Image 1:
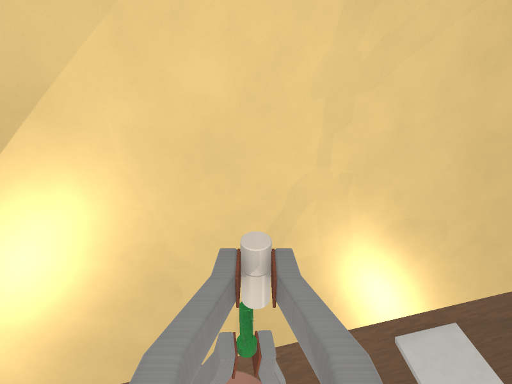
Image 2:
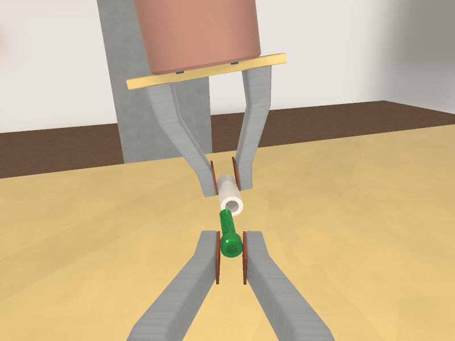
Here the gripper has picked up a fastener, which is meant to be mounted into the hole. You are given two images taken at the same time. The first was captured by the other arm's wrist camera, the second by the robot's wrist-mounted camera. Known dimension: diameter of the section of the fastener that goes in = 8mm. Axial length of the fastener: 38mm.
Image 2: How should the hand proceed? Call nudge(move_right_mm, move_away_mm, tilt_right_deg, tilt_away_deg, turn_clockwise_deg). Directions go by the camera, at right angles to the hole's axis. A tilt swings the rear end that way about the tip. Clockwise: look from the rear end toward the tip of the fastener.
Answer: nudge(5.3, -0.6, 0, 0, 0)
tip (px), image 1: (246, 305)
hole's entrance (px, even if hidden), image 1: (255, 297)
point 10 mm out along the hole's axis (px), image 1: (255, 310)
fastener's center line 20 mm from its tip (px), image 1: (246, 329)
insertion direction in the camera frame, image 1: [0.00, -0.87, -0.49]
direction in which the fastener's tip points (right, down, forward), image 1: [0.00, -0.87, -0.49]
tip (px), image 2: (225, 213)
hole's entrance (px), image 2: (231, 206)
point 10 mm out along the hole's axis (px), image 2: (233, 214)
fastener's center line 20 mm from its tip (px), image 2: (228, 230)
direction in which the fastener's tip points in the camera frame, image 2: [-0.10, -0.37, 0.92]
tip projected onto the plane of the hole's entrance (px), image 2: (224, 209)
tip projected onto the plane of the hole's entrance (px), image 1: (246, 296)
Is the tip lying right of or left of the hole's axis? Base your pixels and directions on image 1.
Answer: left
